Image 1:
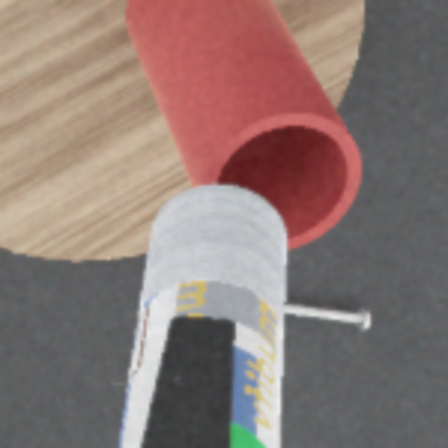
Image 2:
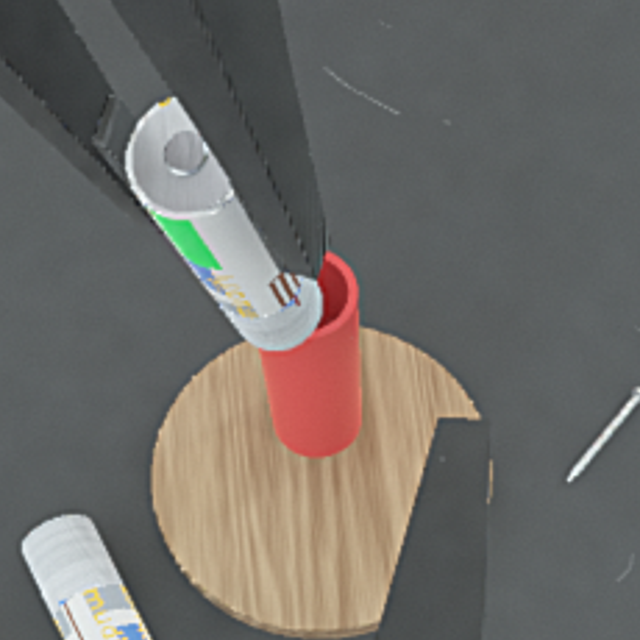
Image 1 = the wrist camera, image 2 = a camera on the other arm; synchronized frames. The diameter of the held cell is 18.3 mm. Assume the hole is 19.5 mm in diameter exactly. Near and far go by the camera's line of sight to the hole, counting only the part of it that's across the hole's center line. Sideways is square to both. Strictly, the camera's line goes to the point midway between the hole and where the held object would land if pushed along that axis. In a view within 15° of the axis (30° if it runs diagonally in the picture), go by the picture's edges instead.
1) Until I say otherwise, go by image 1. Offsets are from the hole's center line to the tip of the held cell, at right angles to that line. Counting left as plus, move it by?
-10.9 mm
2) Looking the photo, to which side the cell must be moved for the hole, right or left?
Right
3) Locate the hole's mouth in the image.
(281, 185)
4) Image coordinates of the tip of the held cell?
(218, 239)
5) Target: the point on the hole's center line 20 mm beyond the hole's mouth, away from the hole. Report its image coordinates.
(323, 269)
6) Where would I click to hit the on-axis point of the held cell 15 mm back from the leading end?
(212, 308)
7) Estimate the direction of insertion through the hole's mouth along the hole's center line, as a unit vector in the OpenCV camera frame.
[-0.19, -0.66, 0.73]
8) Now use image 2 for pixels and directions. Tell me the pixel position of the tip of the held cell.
(277, 306)
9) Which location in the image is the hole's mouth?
(303, 292)
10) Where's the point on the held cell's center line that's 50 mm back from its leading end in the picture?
(214, 200)
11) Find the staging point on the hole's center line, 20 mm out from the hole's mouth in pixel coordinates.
(296, 230)
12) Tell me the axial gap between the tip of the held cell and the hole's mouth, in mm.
10.8 mm
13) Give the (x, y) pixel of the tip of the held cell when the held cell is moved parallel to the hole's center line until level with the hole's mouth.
(282, 337)
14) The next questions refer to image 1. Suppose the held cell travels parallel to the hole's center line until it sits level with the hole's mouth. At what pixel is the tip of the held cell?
(200, 194)
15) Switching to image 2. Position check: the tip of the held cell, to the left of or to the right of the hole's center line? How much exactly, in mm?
Left, 5.7 mm
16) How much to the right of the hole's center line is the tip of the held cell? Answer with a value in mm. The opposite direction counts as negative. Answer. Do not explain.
-5.7
